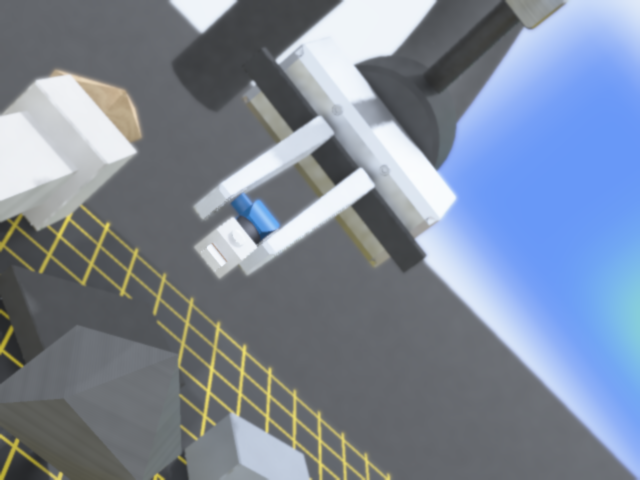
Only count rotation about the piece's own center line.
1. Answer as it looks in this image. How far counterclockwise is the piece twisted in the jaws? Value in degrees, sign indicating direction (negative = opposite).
0

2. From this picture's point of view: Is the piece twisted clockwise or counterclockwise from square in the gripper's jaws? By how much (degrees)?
0°
